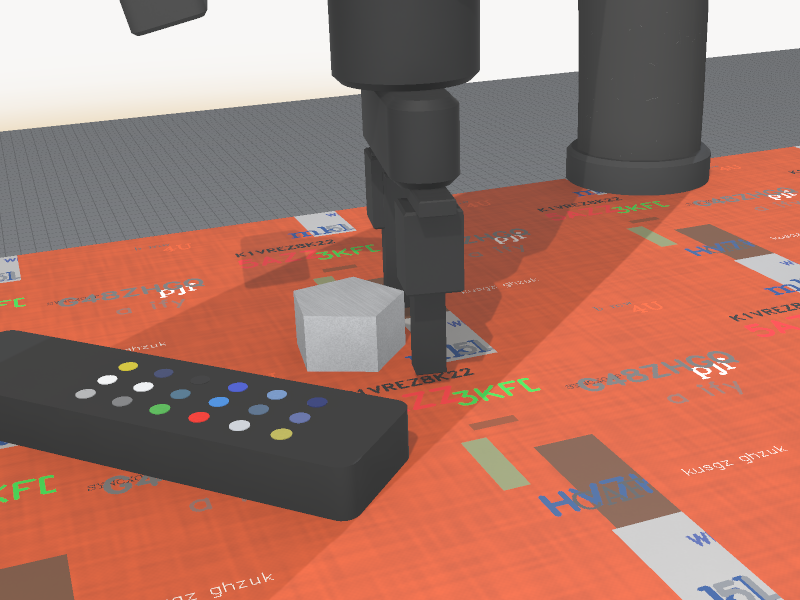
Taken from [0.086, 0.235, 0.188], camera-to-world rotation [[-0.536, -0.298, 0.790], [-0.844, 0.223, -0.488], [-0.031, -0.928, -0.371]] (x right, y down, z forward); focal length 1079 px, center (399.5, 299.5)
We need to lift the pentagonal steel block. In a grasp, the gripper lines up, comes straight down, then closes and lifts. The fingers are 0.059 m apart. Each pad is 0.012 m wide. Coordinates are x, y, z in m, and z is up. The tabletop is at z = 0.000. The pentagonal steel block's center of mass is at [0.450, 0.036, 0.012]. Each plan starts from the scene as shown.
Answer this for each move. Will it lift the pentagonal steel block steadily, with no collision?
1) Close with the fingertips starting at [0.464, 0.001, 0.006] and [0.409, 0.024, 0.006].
No
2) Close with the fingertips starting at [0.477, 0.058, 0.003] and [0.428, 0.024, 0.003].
Yes
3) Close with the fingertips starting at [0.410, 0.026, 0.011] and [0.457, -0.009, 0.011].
No
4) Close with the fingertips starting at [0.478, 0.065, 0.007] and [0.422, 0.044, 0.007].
No
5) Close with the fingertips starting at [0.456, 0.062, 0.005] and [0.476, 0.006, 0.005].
Yes
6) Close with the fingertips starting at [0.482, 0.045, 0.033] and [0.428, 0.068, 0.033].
No
